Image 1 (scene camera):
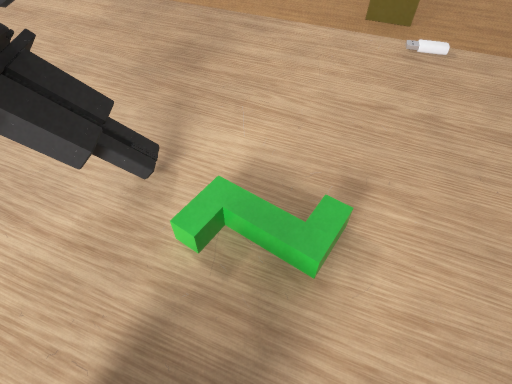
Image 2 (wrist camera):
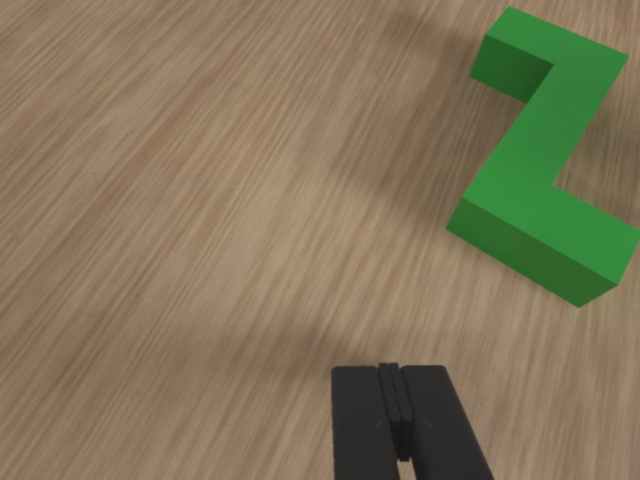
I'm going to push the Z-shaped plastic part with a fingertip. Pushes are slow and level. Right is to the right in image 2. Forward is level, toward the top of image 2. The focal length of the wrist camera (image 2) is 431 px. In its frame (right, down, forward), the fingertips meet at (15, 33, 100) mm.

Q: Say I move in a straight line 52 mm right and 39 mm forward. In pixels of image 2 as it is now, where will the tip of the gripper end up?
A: (570, 232)

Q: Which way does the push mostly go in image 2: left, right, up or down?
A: right

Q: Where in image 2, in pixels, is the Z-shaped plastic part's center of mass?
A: (539, 140)

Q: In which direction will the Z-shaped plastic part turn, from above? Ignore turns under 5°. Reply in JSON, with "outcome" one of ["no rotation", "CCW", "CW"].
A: {"outcome": "CCW"}
